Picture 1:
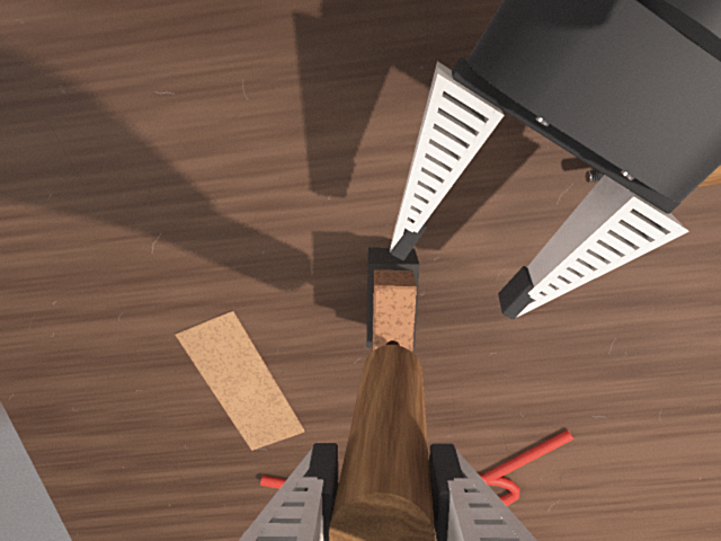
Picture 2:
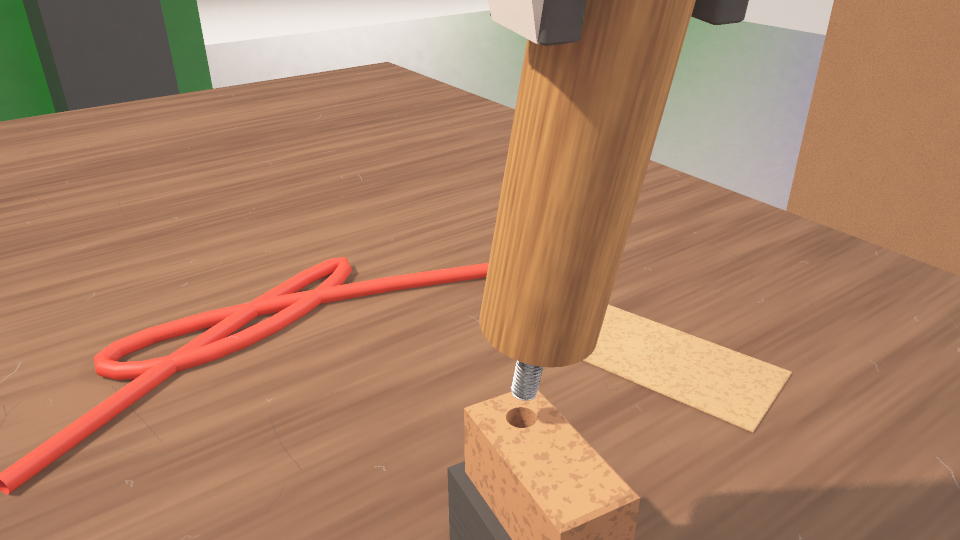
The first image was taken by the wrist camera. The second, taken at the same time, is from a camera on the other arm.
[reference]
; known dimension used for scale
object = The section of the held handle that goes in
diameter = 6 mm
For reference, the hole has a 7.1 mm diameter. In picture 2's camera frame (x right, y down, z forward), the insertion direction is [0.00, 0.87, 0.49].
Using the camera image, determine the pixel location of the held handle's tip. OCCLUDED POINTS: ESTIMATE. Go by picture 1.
(393, 354)

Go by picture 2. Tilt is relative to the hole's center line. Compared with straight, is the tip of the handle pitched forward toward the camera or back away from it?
The tip is pitched back away from the camera.

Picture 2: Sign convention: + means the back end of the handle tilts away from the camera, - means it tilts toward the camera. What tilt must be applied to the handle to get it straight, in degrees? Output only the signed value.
+5

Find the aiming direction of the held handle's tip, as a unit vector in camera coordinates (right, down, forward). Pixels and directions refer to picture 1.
[0.08, -0.22, 0.97]

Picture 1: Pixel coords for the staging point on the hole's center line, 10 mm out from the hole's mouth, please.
(393, 358)

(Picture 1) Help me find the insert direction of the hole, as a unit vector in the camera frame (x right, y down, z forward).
[0.00, -0.36, 0.93]

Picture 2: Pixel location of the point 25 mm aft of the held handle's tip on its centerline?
(544, 302)

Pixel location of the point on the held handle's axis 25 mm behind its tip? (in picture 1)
(391, 379)

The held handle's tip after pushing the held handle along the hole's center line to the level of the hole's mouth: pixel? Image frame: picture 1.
(392, 345)

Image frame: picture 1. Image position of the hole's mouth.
(392, 346)

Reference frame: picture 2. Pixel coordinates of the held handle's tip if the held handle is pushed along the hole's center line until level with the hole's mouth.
(522, 418)

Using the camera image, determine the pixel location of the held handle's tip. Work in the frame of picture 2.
(523, 392)

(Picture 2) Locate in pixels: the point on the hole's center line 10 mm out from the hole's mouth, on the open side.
(522, 382)

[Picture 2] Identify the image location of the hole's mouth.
(521, 417)

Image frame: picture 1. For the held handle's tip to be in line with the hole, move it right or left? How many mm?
0.1 mm left
